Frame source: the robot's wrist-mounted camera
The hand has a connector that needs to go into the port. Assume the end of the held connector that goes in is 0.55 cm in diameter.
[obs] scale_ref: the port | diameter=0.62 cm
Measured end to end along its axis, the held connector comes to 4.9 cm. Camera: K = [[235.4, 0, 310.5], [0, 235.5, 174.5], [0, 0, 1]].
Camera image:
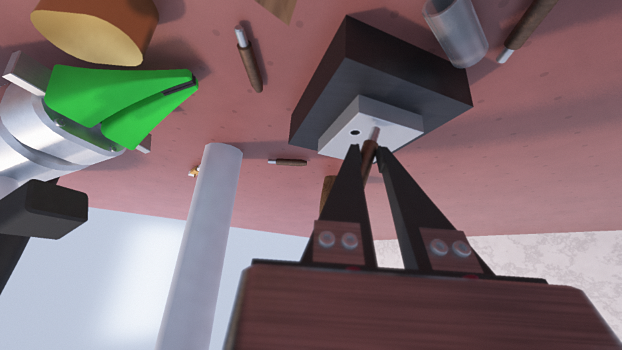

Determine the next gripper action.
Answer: Swing the connector's rear end 17.2° right and 4.5° farther from the camera, pivoting on its tip. Shift the connector 12.5 mm left and 9.0 mm farther from the camera. Then slide it straight in.

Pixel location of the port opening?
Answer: [355, 132]

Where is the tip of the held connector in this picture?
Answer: [376, 128]

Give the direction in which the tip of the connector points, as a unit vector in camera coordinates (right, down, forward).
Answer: [0.37, -0.87, 0.33]

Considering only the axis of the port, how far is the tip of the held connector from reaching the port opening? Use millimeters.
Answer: 3.3 mm

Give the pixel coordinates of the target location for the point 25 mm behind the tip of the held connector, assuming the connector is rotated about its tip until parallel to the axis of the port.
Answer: [377, 168]

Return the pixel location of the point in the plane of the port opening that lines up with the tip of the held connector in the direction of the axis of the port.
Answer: [376, 123]
